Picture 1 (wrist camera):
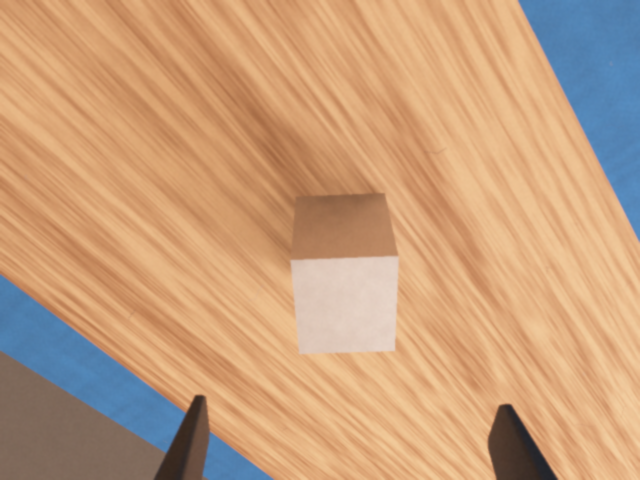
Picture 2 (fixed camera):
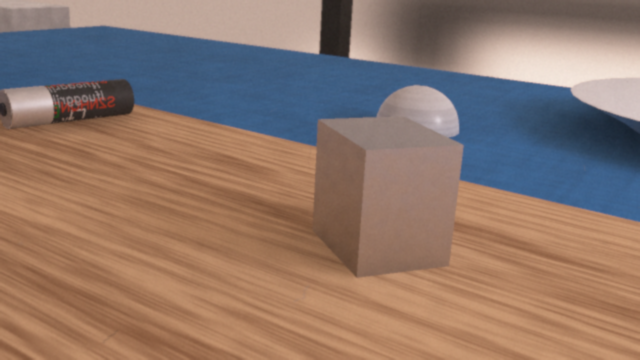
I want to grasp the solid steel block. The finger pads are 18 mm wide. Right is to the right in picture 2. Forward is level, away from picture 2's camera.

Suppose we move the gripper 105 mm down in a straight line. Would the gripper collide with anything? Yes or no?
Yes
